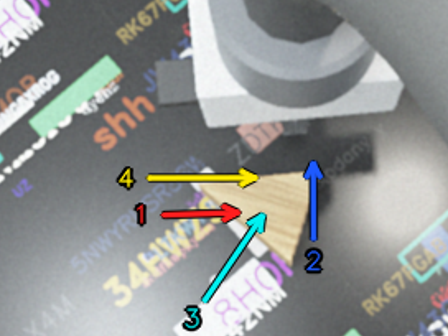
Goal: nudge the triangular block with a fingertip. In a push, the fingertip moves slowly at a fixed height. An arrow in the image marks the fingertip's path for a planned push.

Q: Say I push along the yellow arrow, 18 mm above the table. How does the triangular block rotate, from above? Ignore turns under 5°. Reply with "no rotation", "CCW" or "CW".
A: no rotation
